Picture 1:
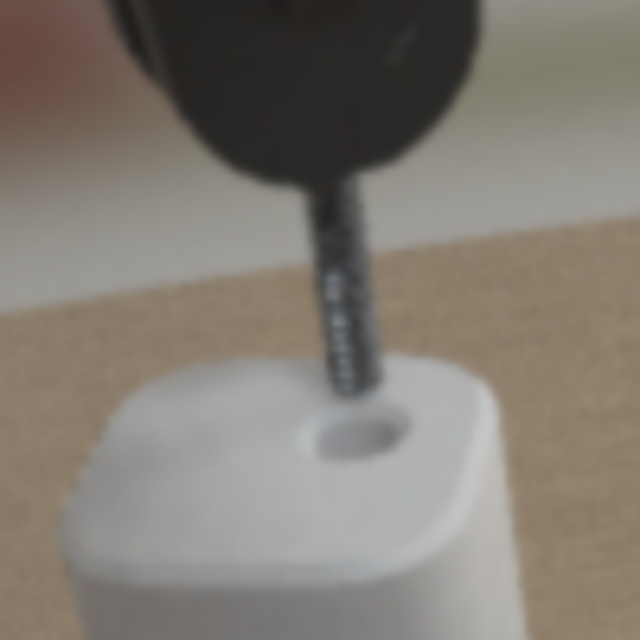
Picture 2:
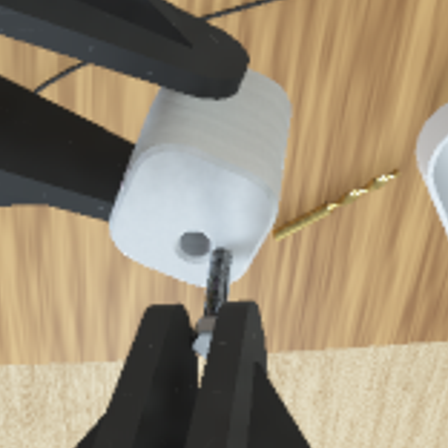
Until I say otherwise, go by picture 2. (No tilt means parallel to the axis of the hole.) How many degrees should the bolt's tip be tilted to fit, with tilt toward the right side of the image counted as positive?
2.8°
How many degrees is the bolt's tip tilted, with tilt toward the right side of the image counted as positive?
-2.8°
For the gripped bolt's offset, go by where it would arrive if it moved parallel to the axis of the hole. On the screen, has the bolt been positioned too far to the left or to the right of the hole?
It has been positioned too far to the right.
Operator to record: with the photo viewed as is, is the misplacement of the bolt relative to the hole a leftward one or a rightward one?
Rightward
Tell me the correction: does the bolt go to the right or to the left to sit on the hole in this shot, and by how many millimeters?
To the left, 3.7 millimeters
